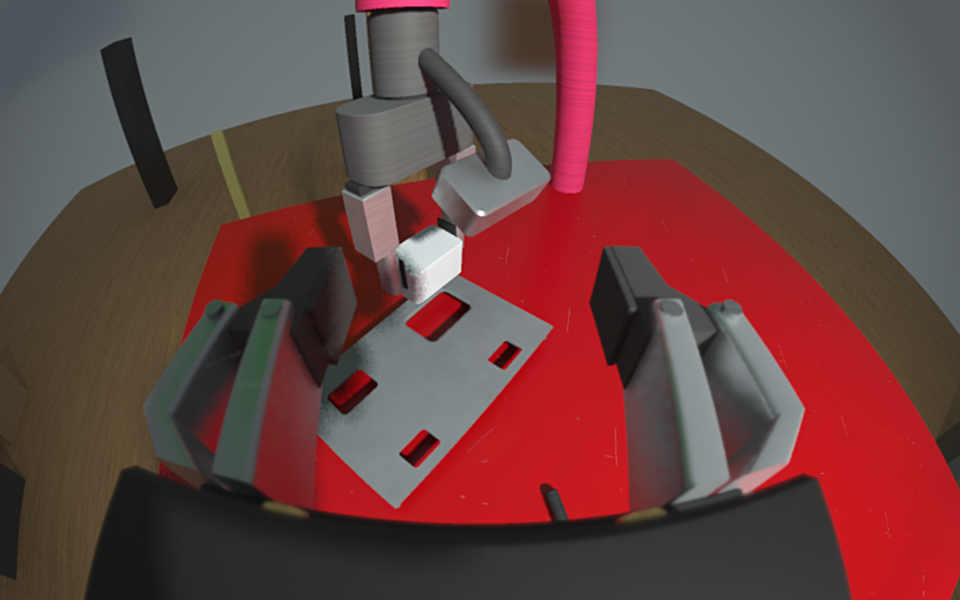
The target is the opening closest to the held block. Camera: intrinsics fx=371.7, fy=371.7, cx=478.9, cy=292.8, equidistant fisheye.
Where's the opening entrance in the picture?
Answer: (438, 314)

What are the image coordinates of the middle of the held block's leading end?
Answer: (425, 277)

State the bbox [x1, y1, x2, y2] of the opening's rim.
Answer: [402, 288, 473, 343]

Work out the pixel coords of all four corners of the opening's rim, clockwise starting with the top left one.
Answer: (402, 322), (443, 288), (473, 305), (433, 343)

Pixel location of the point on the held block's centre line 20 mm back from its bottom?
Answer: (424, 260)

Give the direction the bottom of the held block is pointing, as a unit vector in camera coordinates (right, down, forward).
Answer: [-0.06, 0.68, 0.73]

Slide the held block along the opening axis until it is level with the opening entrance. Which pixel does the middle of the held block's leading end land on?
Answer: (430, 313)

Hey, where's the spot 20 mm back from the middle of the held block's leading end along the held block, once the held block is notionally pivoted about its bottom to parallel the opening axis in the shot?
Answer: (423, 259)

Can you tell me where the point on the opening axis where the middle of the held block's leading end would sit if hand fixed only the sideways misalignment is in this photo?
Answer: (434, 277)

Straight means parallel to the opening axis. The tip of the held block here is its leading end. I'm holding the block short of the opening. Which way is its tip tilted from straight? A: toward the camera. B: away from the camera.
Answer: B

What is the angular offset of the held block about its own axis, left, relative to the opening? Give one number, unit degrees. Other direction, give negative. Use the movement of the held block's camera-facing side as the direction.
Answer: +1.5

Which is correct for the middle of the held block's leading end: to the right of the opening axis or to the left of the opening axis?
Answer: Left
